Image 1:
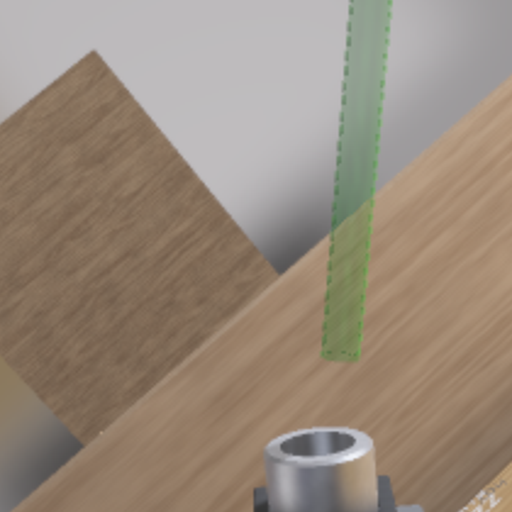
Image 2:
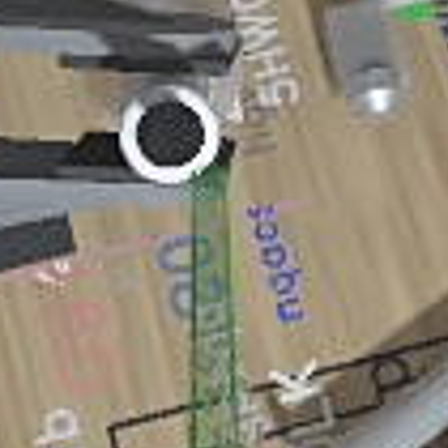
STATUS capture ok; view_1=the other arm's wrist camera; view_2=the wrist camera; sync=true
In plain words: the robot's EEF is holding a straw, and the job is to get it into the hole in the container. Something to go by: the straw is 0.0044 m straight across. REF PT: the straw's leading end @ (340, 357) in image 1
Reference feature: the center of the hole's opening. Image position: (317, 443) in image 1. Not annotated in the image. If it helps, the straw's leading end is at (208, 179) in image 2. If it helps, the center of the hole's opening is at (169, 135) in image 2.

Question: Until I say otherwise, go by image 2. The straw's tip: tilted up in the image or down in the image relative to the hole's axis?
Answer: Up

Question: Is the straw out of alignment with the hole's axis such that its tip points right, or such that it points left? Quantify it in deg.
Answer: Right, 2°

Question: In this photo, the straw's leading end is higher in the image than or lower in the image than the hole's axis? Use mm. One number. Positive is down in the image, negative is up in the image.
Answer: 3.5

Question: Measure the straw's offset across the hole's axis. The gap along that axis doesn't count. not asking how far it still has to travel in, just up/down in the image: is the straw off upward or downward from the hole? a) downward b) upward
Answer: a

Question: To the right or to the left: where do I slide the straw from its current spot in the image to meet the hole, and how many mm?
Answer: To the left, 4.3 mm
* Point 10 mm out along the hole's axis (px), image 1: (309, 354)
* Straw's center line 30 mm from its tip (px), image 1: (364, 79)
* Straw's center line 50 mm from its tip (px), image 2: (213, 396)
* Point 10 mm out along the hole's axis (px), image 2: (171, 152)
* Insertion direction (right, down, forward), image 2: [0.00, -0.26, 0.96]
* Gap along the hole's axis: 8.4 mm
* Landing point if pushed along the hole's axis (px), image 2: (205, 164)
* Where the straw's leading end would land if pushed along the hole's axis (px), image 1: (346, 428)
